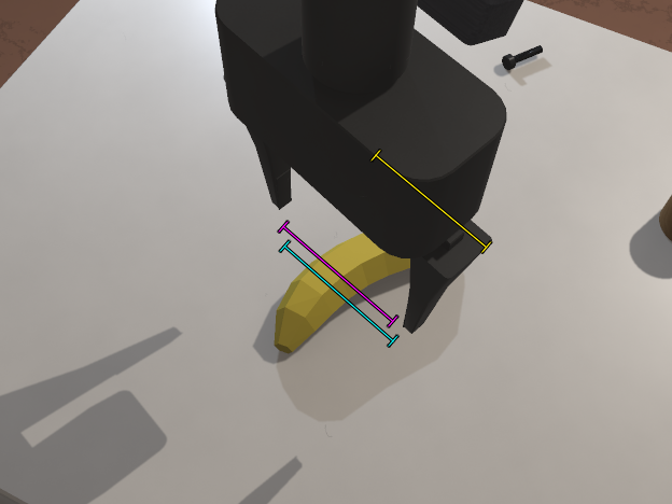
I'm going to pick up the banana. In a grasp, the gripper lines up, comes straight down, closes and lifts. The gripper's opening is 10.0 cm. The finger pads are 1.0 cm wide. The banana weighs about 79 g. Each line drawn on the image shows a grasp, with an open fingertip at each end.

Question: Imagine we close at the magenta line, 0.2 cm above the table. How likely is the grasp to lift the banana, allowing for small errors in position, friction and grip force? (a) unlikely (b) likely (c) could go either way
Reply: b
